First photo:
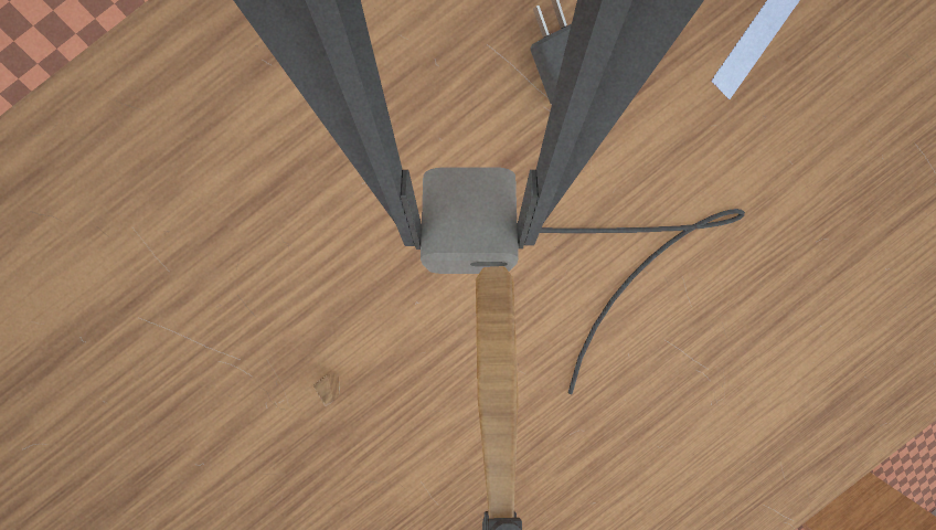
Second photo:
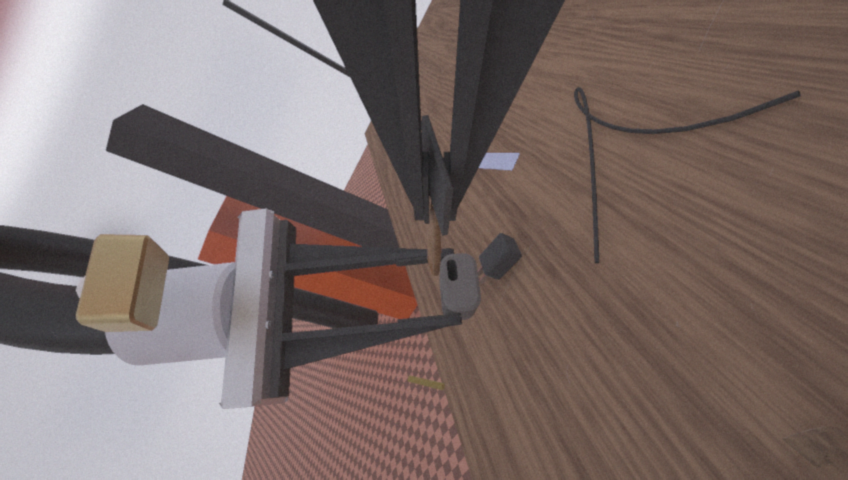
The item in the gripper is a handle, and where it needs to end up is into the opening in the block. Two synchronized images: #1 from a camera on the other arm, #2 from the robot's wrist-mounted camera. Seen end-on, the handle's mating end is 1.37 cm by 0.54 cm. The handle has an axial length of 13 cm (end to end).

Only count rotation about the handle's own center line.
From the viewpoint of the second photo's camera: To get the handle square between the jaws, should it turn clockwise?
yes

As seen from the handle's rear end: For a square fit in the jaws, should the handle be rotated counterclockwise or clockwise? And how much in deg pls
clockwise, 16.4°

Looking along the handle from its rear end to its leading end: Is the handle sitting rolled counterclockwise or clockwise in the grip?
counterclockwise
